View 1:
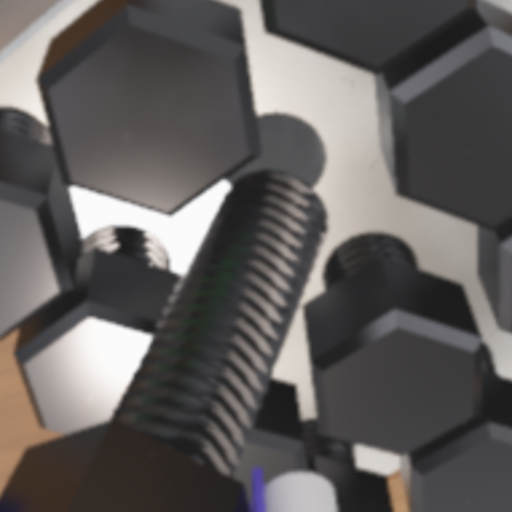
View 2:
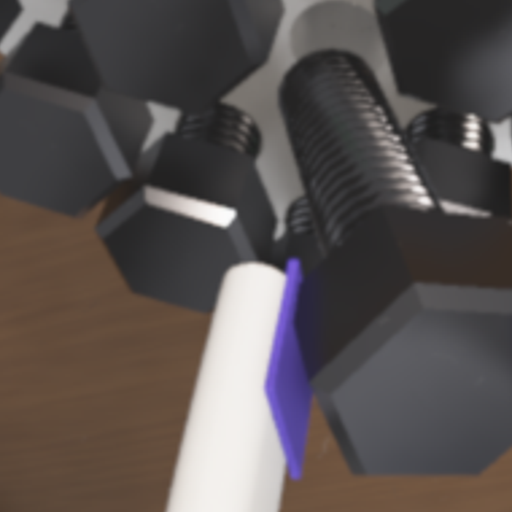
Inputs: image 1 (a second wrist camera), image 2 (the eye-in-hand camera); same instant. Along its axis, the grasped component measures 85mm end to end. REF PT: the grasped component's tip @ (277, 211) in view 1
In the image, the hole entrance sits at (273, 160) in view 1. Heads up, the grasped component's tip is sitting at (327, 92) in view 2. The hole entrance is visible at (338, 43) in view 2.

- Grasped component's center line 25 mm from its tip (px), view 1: (235, 303)
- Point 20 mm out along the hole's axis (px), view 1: (280, 212)
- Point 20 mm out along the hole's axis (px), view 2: (324, 100)
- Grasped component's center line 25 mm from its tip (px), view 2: (353, 157)
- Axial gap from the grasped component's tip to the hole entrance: 18.4 mm
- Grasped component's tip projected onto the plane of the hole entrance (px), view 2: (340, 40)
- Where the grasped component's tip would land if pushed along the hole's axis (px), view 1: (270, 163)
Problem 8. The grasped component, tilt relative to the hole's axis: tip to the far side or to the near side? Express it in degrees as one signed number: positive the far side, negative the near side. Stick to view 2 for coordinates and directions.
14
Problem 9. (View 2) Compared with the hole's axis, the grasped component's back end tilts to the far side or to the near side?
Near side
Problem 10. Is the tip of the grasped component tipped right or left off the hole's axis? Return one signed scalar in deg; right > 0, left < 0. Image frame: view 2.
-16
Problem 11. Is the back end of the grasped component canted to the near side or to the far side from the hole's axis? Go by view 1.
Far side
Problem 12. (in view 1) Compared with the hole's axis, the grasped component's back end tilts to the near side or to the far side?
Far side
